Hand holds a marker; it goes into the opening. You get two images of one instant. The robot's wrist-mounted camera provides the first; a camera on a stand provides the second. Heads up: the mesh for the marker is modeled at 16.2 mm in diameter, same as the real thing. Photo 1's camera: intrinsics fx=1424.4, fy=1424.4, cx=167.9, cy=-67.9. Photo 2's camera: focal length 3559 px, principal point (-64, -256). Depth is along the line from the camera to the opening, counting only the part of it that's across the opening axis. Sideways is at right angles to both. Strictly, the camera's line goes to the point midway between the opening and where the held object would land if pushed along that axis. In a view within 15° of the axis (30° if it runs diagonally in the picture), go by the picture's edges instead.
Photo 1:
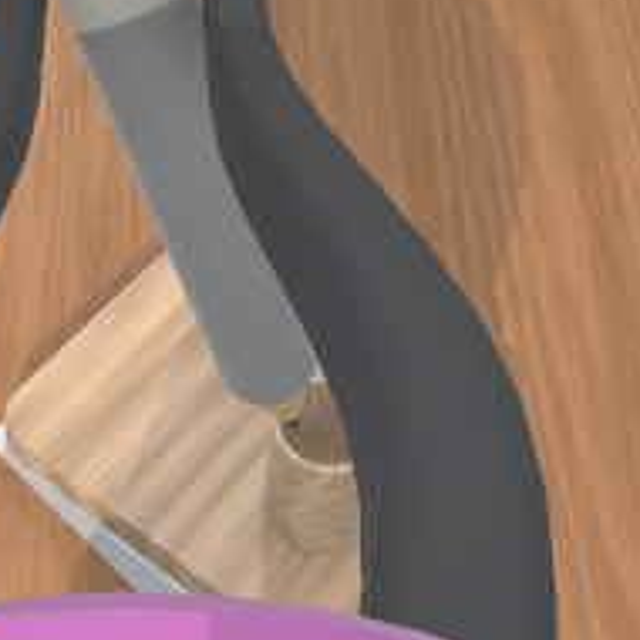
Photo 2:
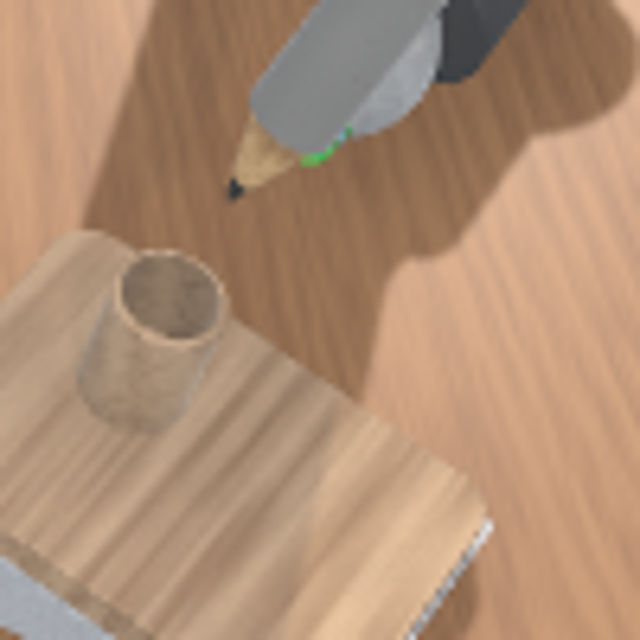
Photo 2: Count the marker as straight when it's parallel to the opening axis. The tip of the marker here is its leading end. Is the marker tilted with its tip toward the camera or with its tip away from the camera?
It's tilted 12° with its tip toward the camera.

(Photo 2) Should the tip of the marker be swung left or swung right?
It should be swung right.

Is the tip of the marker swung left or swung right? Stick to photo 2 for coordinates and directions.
It's swung left.

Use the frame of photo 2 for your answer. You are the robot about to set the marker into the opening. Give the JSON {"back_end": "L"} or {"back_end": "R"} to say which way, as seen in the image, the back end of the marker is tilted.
{"back_end": "R"}

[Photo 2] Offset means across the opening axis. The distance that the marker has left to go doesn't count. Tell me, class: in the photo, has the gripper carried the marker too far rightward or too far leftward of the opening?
It has carried it too far rightward.

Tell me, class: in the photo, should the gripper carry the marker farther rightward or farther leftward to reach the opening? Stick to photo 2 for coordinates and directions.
It should carry it farther leftward.

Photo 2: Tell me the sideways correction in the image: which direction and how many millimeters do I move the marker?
Left, 3 mm

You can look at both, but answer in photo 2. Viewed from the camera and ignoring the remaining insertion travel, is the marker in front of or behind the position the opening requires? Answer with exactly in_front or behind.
behind

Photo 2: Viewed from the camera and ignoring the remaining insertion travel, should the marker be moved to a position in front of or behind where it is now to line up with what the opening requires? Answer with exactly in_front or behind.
in_front
